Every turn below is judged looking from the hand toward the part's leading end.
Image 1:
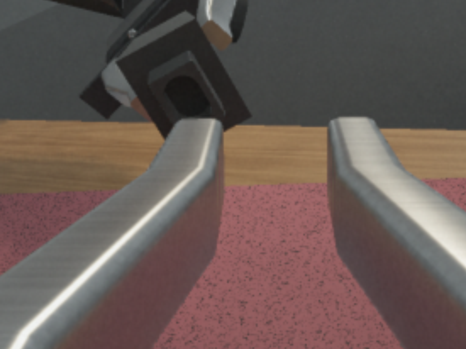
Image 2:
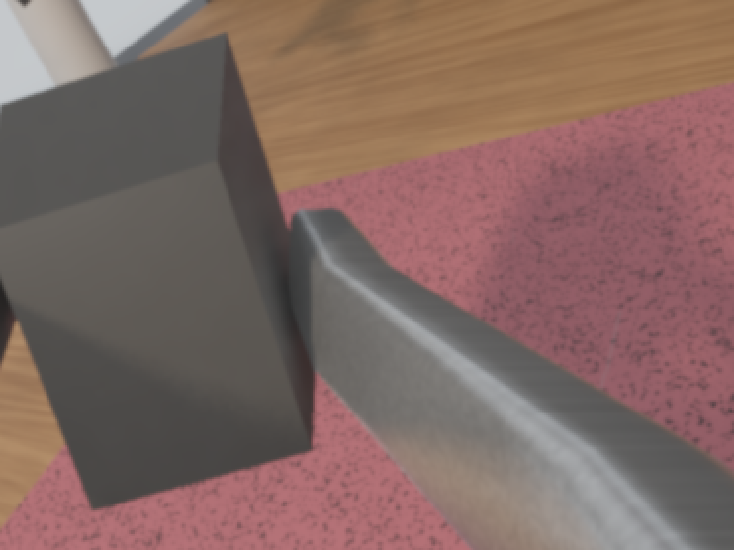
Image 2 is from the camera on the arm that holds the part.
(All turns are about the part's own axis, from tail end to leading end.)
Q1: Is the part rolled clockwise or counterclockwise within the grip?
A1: Counterclockwise
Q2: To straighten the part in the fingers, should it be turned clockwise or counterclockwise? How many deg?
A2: 18° clockwise
